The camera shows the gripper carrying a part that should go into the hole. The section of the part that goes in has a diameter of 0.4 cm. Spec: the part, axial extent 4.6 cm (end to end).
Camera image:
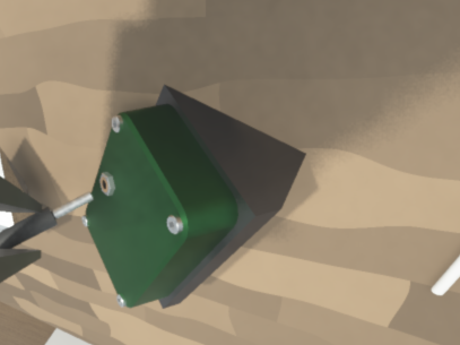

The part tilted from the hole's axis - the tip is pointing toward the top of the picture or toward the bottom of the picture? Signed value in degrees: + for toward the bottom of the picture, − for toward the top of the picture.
-14
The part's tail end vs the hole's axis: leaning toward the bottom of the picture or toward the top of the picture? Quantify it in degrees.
14° down
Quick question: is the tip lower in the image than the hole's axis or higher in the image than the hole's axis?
Lower
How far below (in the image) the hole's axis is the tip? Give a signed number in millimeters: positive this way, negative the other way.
3.1
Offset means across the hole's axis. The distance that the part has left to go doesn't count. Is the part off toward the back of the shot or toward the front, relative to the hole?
Toward the front
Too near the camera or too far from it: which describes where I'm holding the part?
Too near the camera.
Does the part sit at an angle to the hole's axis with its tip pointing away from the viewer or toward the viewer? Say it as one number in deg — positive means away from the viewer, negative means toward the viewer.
-17
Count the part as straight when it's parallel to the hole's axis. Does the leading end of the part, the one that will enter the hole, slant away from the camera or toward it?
toward
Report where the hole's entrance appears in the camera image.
[104, 184]
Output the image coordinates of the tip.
[92, 195]
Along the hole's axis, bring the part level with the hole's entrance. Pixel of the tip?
[114, 189]
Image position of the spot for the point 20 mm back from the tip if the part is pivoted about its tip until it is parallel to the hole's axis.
[45, 205]
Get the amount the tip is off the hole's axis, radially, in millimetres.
9.9
